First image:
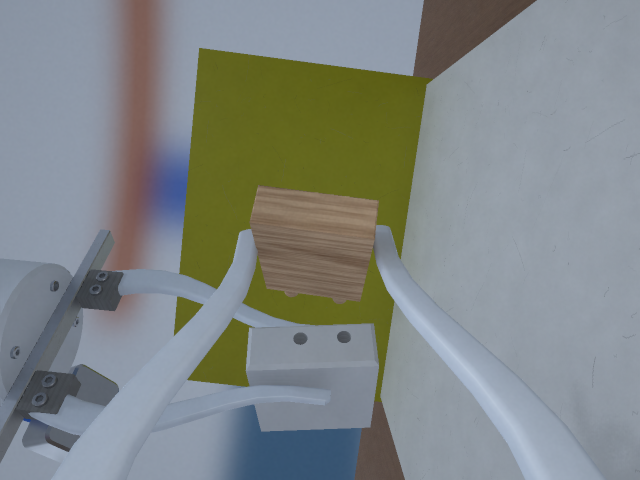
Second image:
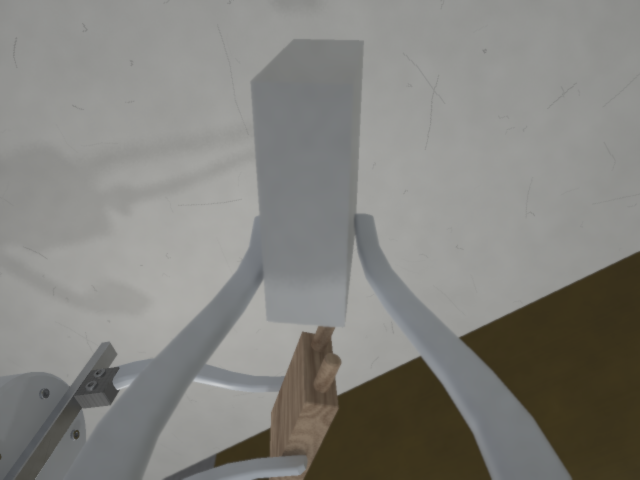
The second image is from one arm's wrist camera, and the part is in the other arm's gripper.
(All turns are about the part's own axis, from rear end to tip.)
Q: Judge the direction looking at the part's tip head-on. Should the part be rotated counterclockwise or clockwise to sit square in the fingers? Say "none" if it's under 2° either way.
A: Clockwise

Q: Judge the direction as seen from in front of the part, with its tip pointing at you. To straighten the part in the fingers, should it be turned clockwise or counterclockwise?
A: Clockwise

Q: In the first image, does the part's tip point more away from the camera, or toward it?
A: Away

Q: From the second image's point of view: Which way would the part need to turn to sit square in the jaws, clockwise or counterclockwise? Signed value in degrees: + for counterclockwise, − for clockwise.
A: -10.3

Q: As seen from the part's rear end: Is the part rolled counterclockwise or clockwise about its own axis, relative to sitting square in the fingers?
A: Clockwise
